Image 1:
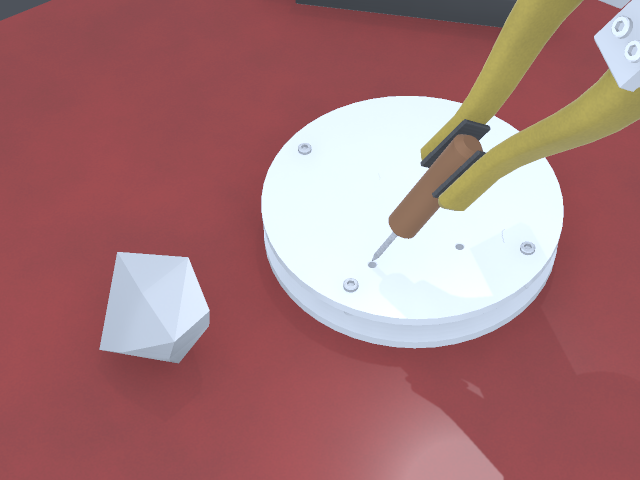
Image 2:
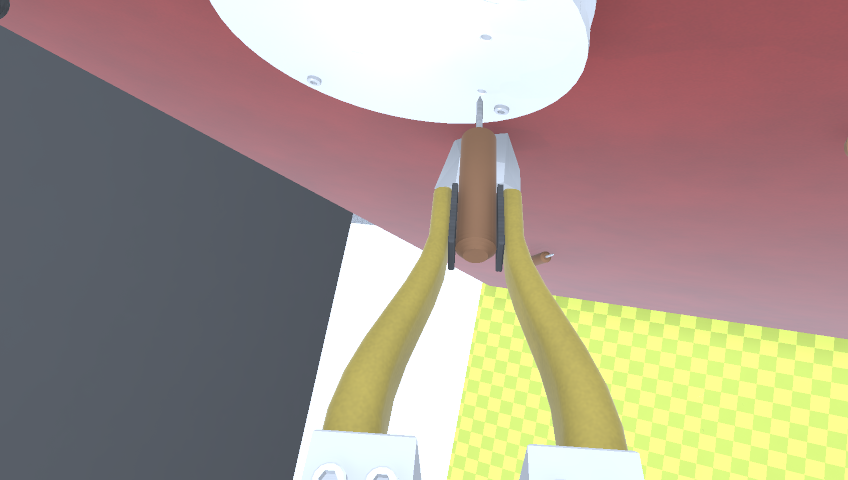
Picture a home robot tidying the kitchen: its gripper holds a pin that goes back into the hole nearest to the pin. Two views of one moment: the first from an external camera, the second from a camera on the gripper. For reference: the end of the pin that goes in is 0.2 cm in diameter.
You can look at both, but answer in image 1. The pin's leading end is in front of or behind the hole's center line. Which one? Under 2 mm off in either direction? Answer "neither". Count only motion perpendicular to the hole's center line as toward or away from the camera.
neither

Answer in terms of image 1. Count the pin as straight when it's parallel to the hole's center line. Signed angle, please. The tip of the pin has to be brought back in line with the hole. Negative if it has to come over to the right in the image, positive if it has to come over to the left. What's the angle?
-27.4°

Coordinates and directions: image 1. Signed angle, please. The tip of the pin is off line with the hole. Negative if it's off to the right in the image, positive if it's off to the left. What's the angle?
27.4°
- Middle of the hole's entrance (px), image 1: (372, 264)
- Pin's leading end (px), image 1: (372, 260)
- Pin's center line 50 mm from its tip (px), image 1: (452, 166)
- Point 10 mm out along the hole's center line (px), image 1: (372, 244)
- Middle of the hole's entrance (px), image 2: (481, 91)
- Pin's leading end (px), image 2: (480, 96)
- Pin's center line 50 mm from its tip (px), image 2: (476, 220)
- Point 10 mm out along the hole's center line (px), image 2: (475, 121)
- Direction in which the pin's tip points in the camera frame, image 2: [0.08, -0.80, 0.59]
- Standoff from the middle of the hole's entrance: 0.002 m
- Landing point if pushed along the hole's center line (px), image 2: (480, 91)
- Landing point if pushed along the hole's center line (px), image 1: (372, 263)

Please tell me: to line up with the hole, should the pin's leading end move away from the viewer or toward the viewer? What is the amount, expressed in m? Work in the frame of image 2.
0.000 m
